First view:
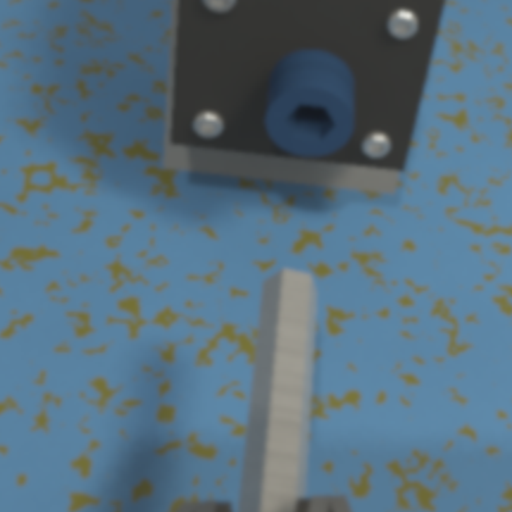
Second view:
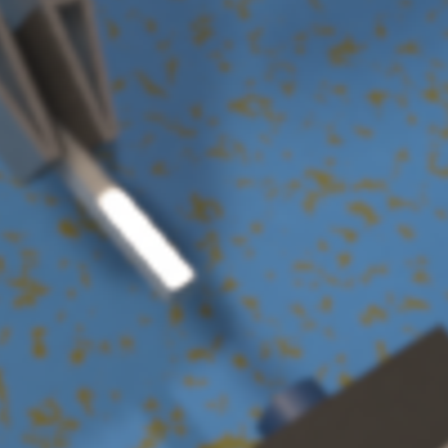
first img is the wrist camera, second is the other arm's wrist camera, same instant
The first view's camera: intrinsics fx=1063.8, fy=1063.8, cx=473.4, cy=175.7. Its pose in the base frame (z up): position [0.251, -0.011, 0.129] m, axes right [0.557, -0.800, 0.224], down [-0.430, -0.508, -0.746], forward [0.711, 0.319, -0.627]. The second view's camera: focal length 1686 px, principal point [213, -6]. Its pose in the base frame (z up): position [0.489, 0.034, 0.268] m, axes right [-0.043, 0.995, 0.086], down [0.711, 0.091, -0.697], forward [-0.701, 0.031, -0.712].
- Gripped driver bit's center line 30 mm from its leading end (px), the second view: [85, 176]
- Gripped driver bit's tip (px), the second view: [184, 291]
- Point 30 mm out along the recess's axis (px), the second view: [173, 274]
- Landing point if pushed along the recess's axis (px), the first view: [299, 141]
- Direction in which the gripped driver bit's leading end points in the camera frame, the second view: [0.60, 0.59, -0.55]
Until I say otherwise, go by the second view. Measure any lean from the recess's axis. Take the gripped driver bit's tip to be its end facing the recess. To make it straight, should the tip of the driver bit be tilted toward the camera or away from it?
The tip should be tilted 2° away from the camera.
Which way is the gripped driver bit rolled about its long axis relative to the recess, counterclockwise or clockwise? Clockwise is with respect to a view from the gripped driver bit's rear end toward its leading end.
Clockwise
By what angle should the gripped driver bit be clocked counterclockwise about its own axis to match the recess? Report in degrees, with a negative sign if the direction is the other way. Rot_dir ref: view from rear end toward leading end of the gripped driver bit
9
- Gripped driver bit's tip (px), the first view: [290, 284]
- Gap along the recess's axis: 28.1 mm
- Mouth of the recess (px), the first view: [310, 123]
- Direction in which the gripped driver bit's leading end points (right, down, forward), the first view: [-0.06, -0.68, 0.73]
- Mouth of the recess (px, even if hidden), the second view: [286, 405]
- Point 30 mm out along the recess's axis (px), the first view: [302, 276]
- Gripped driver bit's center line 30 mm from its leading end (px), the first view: [272, 502]
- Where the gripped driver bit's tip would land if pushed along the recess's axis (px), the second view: [289, 414]
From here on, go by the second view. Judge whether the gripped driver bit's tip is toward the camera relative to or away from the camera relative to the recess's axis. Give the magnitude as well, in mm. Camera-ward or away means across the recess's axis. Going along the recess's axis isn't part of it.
Away, 3.7 mm
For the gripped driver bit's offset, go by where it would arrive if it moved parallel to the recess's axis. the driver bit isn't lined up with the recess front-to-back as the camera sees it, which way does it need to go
forward, toward the camera
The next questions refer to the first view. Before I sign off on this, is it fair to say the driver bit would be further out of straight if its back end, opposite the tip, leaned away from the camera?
Yes
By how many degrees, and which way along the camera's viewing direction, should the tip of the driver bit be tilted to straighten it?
2° away from the camera
